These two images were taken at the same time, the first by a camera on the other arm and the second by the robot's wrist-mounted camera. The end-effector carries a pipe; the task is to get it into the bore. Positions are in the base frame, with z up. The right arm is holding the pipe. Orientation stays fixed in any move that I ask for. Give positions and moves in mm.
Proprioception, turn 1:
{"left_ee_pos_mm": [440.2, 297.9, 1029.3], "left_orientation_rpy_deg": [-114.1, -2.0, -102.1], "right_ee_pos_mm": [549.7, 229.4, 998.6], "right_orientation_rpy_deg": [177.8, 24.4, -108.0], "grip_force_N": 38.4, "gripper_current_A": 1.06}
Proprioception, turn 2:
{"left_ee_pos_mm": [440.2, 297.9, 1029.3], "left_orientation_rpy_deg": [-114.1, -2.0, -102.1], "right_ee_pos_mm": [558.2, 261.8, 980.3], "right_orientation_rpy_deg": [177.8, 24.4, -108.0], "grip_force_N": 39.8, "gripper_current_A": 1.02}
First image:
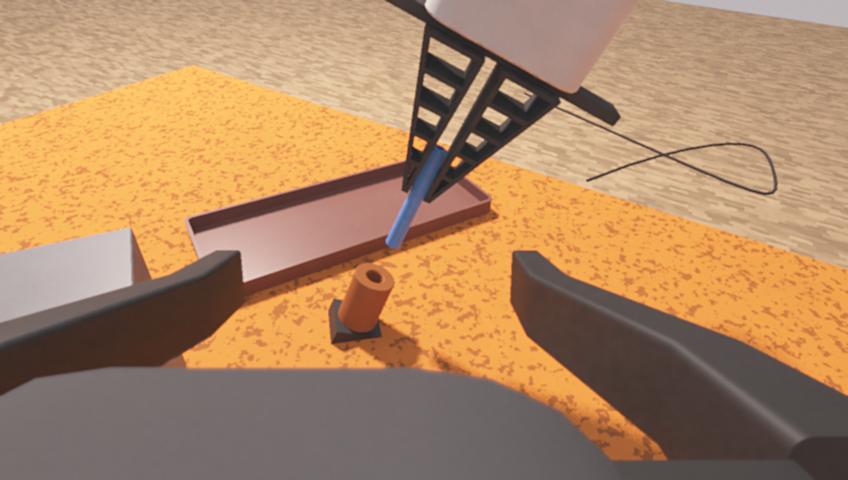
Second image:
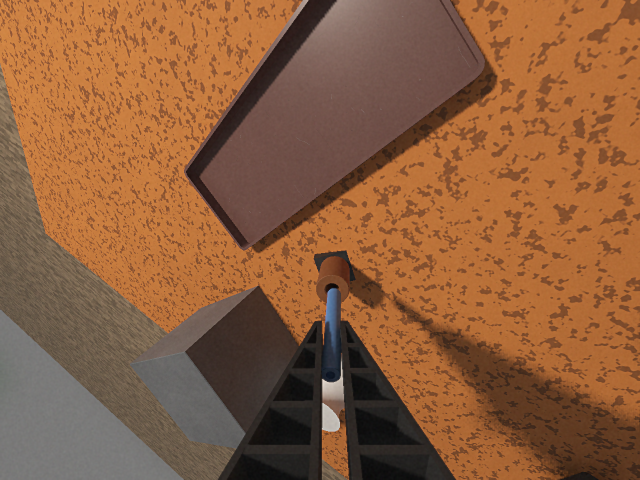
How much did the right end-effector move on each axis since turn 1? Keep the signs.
[8.5, 32.4, -18.3]

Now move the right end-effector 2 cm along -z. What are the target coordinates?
[558.2, 261.8, 960.3]
